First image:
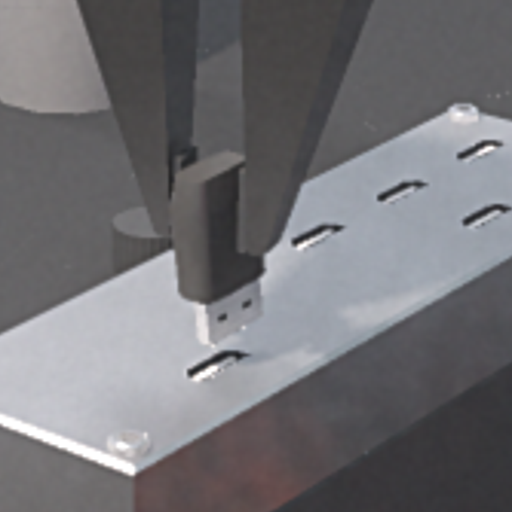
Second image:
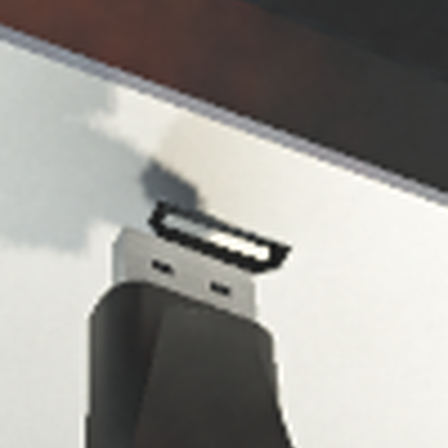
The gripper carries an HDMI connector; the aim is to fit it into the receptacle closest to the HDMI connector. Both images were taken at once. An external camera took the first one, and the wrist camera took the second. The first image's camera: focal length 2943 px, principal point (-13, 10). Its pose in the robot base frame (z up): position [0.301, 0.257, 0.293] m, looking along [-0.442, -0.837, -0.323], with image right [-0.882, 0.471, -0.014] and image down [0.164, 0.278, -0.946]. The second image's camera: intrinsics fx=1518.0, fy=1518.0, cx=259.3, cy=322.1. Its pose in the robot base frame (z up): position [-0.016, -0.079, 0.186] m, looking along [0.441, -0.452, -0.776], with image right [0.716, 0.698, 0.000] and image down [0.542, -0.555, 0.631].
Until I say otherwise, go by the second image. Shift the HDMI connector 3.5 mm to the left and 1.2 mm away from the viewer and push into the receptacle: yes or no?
No. That move goes the wrong way. Tilt the HDMI connector's rear end 4° to the left and 5° toward the viewer, pivoting on its tip. Turn it 6° anticlockwise, as seen from its rear end. Move the HDMI connector 3.5 mm to the right and 1.2 mm away from the viewer. Then slide it straight in.

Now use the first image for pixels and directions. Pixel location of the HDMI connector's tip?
(227, 328)

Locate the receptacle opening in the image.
(214, 364)

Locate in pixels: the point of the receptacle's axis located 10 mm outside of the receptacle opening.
(215, 313)

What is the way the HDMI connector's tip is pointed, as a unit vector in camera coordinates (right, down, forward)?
[0.13, 0.93, 0.35]

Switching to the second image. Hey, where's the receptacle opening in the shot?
(216, 241)

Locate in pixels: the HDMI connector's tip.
(179, 263)

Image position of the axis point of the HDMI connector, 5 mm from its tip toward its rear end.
(180, 299)

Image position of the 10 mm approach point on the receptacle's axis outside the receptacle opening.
(214, 303)

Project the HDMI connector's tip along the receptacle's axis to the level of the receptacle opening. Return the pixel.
(181, 229)

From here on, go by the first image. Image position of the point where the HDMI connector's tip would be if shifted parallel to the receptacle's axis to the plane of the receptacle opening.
(227, 357)
